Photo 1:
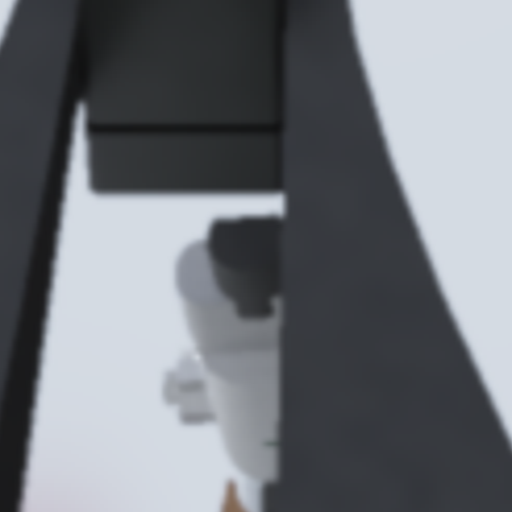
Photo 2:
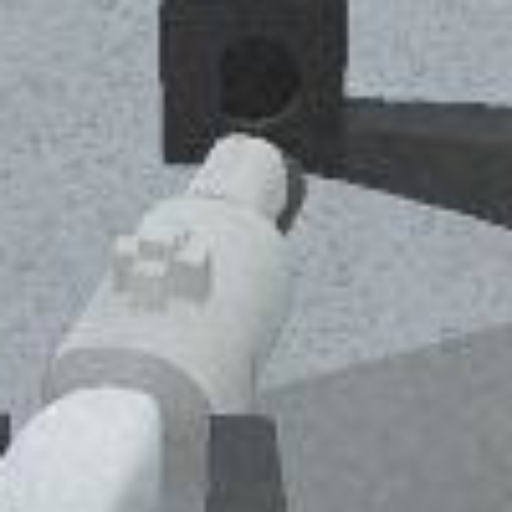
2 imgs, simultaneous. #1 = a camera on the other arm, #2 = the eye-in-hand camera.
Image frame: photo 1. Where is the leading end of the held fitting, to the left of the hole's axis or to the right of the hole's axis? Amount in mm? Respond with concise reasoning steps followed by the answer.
Tip at [245, 235], hole at [193, 129]
Gap along the axis ≈ 11.5 mm
Pushed straight in, it lands at [243, 139]
Its miss has a component of 50.1 px to the right
Scale that way ≈ 10.83 px/mm
Offset = 50.1 / 10.83 = 4.6 mm
So: 4.6 mm right

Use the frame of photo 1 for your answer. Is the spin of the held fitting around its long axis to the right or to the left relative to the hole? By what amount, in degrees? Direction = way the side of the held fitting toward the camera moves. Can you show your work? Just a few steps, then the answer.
Across its tip, its midline runs from [205, 238] to [286, 232]
Matched to the hole, that would run from [205, 237] to [286, 232]
So it's rolled about 0°
So: 0°

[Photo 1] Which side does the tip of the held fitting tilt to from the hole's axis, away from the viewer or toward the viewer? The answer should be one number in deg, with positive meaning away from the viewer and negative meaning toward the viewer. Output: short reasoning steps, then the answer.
Tip at [245, 235]
20 mm back along its center line: [269, 340]
If it were straight, that would be at [249, 389]
The difference has a component of 41.6 px away from the viewer
At about 7.82 px/mm, that's 41.6 / 7.82 = 5.3 mm
Its rear end leans asin(5.3 / 20) = 15° that way, so its tip points toward the viewer
So: -15

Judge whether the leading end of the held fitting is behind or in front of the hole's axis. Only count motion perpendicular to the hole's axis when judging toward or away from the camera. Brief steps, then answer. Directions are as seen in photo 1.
Photo 1: tip at [245, 235], hole at [193, 129]
Photo 2: tip at [266, 180], hole at [253, 83]
Let g be the gap along the axis, d the offset away from photo 1's camera, and s the offset to the right in photo 1
s ≈ 4.6 mm
In photo 1 it looks 10.0 mm out along the axis: 0.77 g - 0.64 d + 0.01 s = 10.0
In photo 2 it looks 1.5 mm across the axis (right is positive): -1.0 d - 0.05 s = 1.5
Solving: g = 11.5 mm, d = -1.7 mm
So: In front

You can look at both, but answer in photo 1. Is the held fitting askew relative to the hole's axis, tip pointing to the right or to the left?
Left
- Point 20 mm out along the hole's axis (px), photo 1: [199, 292]
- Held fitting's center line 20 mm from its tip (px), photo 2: [197, 301]
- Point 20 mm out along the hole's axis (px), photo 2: [250, 173]
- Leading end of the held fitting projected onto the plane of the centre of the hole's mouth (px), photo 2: [267, 128]

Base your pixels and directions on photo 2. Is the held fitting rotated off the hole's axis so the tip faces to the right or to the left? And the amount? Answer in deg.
16° right

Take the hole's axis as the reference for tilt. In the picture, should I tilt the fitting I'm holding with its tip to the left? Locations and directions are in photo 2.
Yes
